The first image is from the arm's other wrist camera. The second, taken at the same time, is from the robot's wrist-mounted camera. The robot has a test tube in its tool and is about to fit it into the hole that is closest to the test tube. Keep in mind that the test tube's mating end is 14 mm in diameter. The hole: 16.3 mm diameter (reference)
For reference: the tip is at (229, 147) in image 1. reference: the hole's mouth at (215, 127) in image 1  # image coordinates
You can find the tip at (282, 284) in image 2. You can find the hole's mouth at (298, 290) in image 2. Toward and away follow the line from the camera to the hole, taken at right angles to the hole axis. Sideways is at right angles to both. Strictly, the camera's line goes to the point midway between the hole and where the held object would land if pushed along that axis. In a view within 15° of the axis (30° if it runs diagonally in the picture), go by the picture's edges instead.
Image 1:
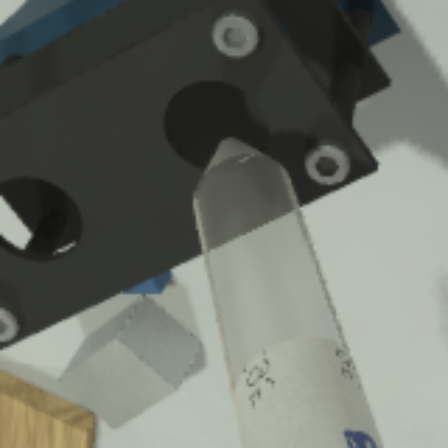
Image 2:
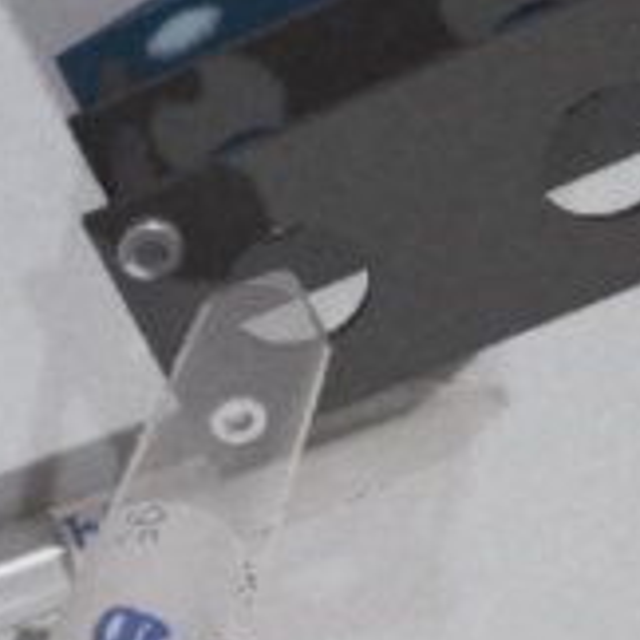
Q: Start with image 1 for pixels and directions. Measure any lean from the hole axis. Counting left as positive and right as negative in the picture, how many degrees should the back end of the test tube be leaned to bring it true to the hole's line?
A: 19°

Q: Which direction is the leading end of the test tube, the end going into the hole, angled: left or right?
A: left

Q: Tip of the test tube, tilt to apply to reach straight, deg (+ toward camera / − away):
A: 9°

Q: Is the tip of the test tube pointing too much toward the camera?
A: No

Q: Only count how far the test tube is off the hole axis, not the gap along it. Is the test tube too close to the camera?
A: No.
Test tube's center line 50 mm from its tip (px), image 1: (298, 399)
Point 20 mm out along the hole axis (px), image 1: (181, 211)
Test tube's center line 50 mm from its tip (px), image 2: (170, 581)
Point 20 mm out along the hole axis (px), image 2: (337, 396)
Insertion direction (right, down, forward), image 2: [-0.07, -0.55, 0.83]
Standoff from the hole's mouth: 2 mm
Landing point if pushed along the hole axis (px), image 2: (278, 273)
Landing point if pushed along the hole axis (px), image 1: (233, 139)
